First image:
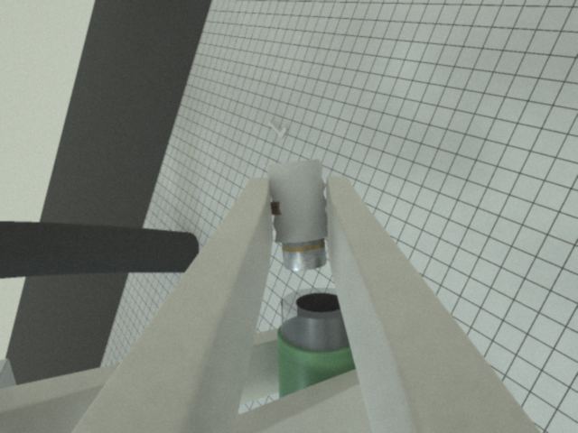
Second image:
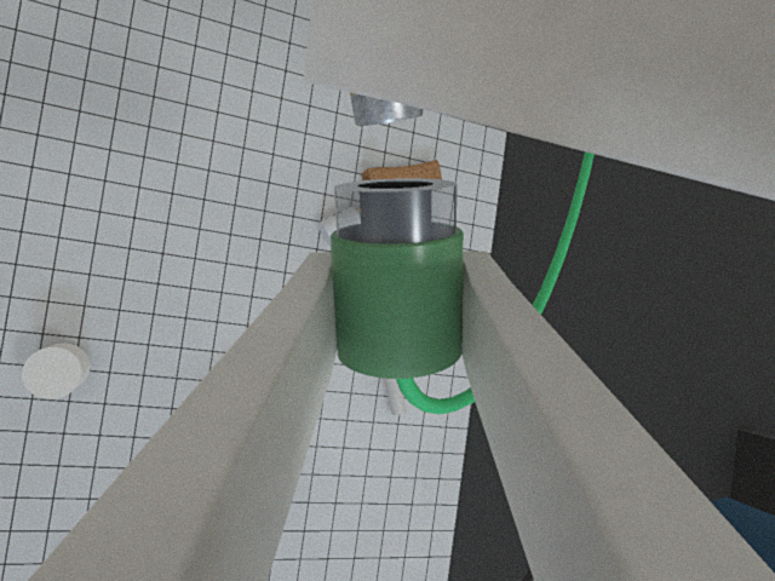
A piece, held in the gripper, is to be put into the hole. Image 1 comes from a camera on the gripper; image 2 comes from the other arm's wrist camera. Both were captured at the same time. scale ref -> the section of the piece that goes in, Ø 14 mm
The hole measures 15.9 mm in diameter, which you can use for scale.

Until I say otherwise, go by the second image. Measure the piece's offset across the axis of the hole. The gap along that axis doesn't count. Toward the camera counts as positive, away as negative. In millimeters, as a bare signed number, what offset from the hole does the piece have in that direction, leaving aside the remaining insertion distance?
5.0
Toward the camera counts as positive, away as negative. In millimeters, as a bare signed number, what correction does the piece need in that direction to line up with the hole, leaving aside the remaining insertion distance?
-5.0
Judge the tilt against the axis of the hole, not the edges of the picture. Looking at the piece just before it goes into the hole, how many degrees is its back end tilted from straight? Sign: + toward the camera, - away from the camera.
+3°
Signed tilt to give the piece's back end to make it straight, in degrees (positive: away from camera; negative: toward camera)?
+3°
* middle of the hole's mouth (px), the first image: (320, 301)
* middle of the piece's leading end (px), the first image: (305, 265)
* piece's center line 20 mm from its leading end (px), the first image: (298, 204)
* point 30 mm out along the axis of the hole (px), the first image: (320, 213)
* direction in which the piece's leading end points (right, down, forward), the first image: [0.11, 0.99, 0.09]
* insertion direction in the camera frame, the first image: [0.02, 0.98, 0.19]
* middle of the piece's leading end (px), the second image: (389, 121)
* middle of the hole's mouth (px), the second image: (395, 184)
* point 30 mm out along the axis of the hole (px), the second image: (391, 33)
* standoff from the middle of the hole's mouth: 13.2 mm
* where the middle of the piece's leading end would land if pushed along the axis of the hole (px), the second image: (391, 187)
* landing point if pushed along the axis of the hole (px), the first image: (306, 303)
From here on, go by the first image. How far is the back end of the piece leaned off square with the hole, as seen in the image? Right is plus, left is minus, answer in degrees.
-6°
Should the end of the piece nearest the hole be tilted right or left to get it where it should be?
left
